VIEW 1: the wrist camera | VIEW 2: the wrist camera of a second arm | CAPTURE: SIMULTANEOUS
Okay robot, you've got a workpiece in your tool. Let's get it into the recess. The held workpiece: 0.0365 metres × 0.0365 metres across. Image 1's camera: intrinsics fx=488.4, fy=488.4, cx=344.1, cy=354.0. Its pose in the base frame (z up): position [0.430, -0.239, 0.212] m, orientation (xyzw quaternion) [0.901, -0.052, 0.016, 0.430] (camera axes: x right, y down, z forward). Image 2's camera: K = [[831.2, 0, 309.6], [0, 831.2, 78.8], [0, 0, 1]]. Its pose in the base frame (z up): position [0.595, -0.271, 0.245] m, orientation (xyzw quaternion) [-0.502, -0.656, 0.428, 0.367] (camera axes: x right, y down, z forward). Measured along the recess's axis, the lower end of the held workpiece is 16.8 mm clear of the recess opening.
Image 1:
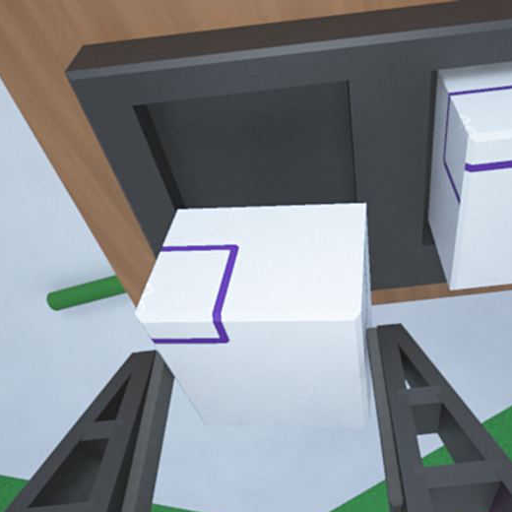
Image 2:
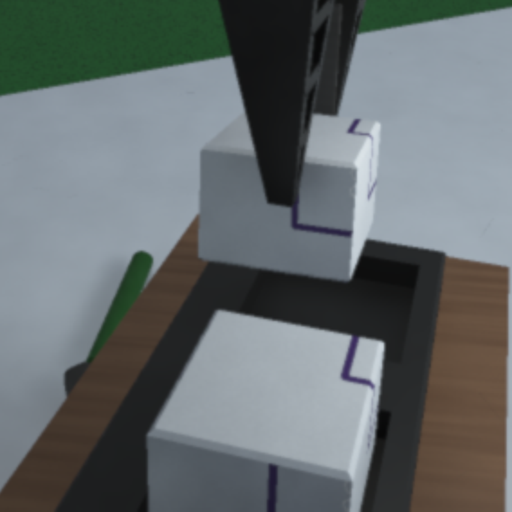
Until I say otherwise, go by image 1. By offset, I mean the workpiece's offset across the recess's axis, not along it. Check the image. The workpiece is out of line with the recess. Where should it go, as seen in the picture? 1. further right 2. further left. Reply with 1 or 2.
2

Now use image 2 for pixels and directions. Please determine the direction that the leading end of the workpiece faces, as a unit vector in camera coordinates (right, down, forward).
[-0.05, 0.97, 0.24]

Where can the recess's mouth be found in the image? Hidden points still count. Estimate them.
[331, 295]

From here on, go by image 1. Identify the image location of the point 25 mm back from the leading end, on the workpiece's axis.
[271, 364]

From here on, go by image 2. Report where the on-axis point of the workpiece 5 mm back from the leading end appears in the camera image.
[292, 222]

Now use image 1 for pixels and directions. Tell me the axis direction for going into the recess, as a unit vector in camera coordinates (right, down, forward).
[-0.07, -0.77, 0.63]

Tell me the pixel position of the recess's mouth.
[262, 189]

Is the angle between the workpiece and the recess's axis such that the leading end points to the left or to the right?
Right

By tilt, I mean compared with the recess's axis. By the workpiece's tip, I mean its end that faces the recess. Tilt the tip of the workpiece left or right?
Left

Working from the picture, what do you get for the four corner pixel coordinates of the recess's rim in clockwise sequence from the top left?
[131, 105], [348, 80], [360, 252], [199, 270]

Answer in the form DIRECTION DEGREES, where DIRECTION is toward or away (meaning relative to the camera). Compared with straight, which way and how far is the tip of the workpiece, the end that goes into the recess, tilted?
toward 3

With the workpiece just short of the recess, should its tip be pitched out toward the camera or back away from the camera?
Back away from the camera

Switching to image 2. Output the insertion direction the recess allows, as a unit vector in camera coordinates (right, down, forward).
[-0.05, 0.93, 0.36]

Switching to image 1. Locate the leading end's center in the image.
[287, 273]

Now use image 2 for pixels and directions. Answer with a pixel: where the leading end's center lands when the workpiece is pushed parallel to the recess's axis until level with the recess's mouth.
[288, 296]

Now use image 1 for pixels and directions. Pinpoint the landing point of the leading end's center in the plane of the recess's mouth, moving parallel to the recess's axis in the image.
[287, 227]

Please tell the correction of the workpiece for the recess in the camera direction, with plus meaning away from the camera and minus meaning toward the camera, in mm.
-10 mm

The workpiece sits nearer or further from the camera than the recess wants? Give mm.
Further, 10 mm.

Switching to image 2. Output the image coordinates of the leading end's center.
[291, 241]

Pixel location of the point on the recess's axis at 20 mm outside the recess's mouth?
[336, 229]

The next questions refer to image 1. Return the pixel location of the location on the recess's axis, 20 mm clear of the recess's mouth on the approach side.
[259, 245]
